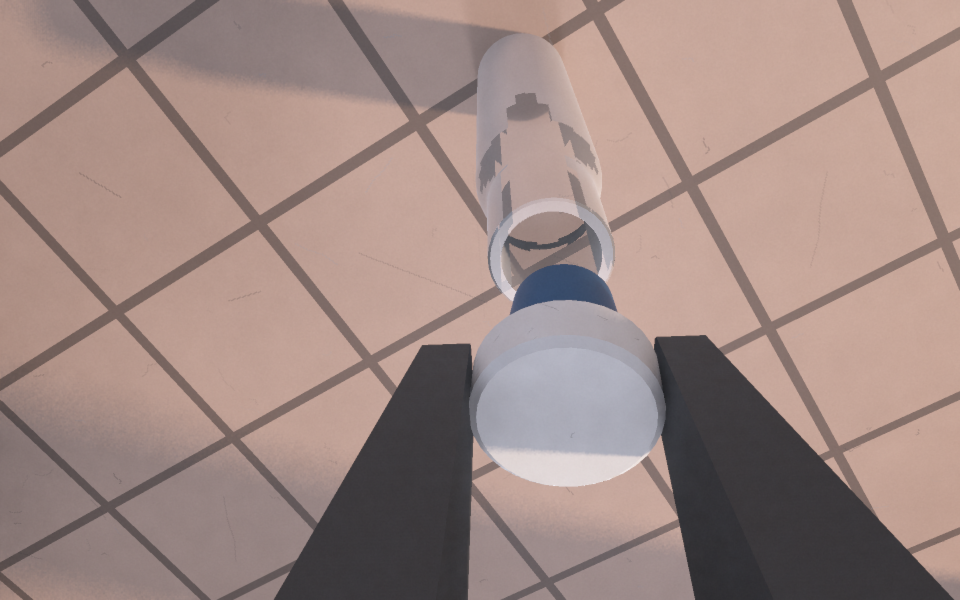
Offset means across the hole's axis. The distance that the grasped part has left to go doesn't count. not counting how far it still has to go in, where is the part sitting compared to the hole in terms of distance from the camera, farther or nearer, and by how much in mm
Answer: nearer, 3.5 mm
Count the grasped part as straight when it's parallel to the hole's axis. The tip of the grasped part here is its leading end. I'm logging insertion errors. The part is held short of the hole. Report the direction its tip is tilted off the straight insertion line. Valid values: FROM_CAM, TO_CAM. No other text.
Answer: TO_CAM
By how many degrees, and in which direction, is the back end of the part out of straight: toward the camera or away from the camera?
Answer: 5°, away from the camera
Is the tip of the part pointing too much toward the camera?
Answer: Yes
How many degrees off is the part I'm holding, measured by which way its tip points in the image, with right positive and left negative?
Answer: 5°
